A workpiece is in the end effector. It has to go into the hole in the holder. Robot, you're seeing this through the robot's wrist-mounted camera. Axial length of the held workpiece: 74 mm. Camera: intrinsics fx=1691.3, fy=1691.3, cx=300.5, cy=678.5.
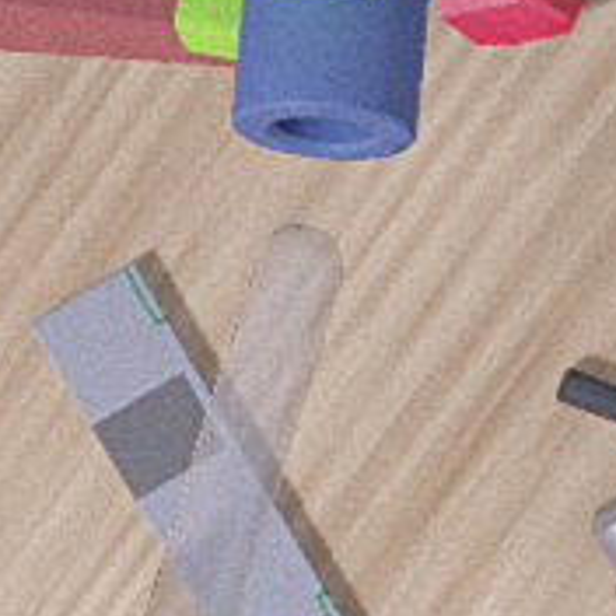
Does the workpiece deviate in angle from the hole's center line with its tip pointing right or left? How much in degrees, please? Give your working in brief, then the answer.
Tip at [312, 227]
30 mm back along its center line: [215, 538]
If it were straight, that would be at [283, 553]
The difference has a component of 68.7 px left
At about 10.92 px/mm, that's 68.7 / 10.92 = 6.3 mm
Its tail end leans asin(6.3 / 30) = 12° that way, so its tip points right
So: 12 deg right

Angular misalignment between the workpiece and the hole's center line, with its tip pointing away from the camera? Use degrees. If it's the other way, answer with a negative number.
4

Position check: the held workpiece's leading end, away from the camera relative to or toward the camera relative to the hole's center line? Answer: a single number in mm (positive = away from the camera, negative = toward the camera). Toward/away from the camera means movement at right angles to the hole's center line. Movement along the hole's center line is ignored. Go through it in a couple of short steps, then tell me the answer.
Tip at [312, 227], hole at [323, 134]
Gap along the axis ≈ 10.1 mm
Pushed straight in, it lands at [322, 116]
Its miss has a component of 18.0 px toward the camera
Scale that way ≈ 3.16 px/mm
Offset = 18.0 / 3.16 = 5.7 mm
So: -5.7

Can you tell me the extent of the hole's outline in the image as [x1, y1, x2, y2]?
[273, 119, 373, 149]

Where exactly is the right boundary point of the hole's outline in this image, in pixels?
[373, 139]

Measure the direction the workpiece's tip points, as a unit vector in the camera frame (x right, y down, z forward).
[0.30, -0.95, 0.05]

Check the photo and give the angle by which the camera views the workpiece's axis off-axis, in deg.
73

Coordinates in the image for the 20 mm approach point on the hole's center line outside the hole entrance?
[304, 345]
